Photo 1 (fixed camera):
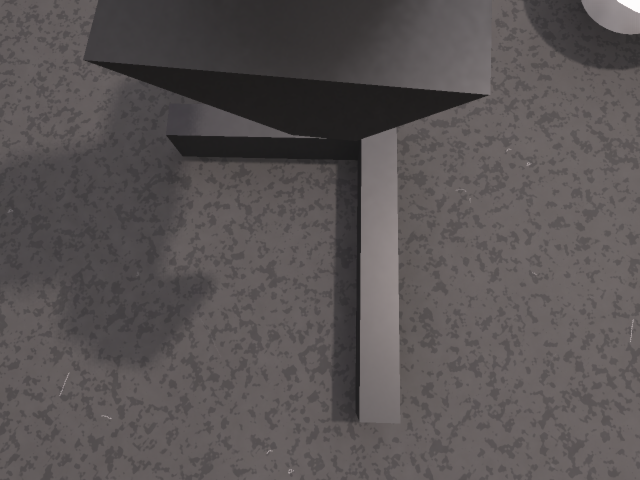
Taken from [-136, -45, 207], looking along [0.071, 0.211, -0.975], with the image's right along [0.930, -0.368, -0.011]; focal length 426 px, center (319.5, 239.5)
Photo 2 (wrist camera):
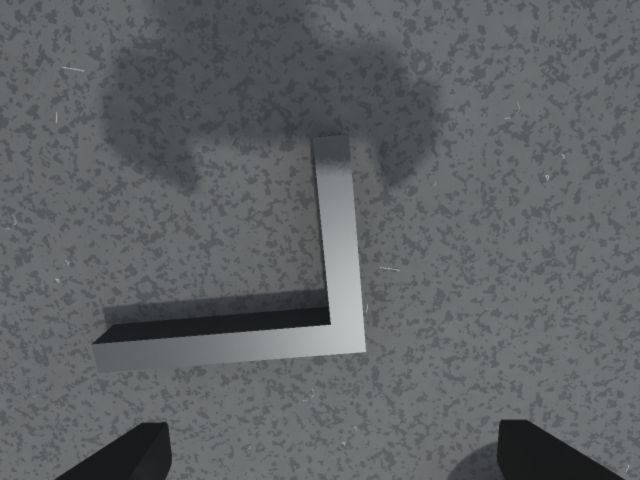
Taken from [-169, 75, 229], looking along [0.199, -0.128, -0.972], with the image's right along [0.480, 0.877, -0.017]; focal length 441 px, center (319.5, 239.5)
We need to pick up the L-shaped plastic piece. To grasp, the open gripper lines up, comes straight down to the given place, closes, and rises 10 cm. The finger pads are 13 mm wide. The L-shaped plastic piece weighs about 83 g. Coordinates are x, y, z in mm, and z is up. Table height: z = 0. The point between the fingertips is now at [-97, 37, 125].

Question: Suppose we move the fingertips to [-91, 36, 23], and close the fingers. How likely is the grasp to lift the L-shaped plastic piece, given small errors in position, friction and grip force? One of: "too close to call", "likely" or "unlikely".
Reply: too close to call

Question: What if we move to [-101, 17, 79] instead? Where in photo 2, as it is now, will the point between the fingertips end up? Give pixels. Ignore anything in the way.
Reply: [279, 372]

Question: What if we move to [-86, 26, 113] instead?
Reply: [317, 458]

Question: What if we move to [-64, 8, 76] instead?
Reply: [305, 450]

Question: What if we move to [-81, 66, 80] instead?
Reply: [419, 360]

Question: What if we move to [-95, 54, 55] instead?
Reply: [368, 316]

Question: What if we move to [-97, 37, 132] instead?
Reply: [331, 458]
